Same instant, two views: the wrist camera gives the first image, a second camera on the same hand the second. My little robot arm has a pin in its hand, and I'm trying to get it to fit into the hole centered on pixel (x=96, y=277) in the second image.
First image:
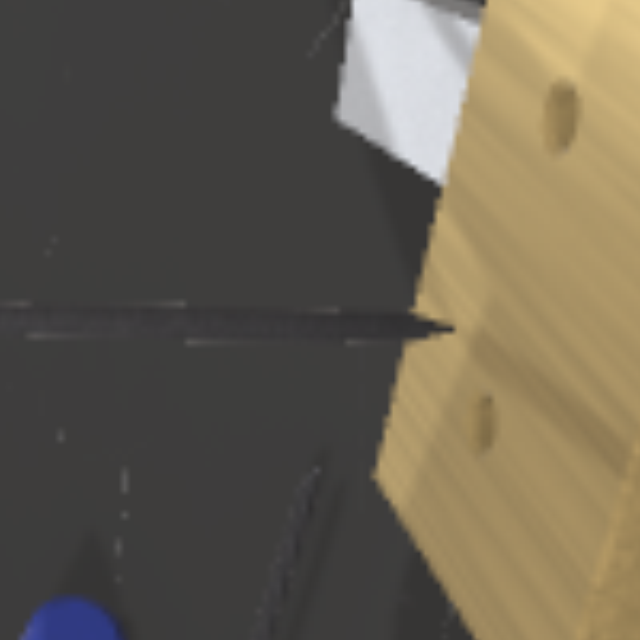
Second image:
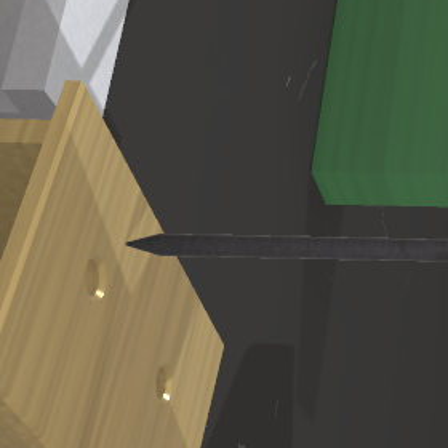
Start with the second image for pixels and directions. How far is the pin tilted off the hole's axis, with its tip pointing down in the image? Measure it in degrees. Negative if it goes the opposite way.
0
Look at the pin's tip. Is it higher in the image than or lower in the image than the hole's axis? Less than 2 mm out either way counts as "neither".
Higher
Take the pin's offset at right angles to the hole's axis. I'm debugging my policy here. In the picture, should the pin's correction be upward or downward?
Downward
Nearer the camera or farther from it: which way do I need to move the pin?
Nearer the camera.
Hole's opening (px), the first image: (480,423)
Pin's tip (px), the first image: (453,328)
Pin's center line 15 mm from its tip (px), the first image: (233,324)
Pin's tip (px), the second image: (126,243)
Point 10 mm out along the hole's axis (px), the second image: (197,279)
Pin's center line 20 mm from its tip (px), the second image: (318,247)
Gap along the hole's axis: 0.2 mm
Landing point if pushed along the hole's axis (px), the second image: (124,243)
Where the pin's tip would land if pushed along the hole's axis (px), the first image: (455,328)
